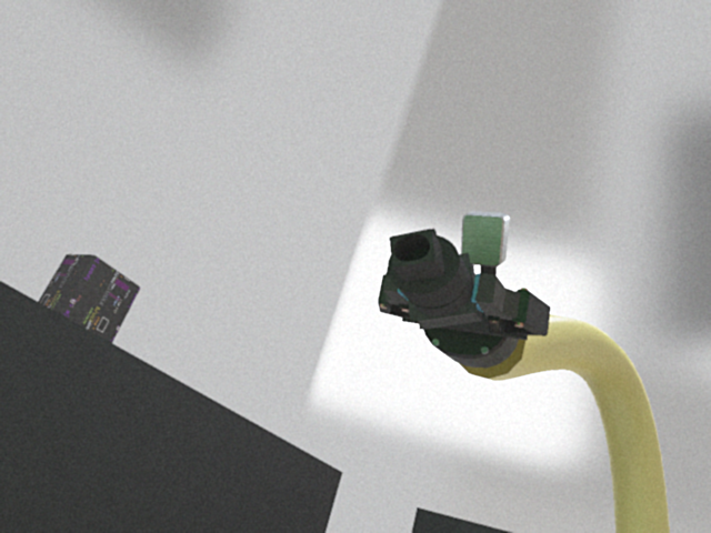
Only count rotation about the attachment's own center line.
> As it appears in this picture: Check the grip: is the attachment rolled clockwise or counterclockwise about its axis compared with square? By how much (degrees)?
counterclockwise, 17°
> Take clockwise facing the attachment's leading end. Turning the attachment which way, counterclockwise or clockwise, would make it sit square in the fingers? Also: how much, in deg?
clockwise, 17°
